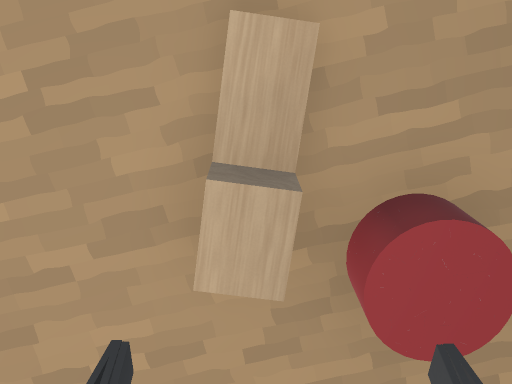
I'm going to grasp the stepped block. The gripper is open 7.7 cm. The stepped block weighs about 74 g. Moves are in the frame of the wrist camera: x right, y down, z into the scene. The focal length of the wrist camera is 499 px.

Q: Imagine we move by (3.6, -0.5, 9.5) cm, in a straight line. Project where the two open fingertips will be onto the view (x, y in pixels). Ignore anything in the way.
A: (266, 274) and (437, 276)

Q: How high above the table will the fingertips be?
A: 3.9 cm

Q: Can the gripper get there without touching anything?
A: No.
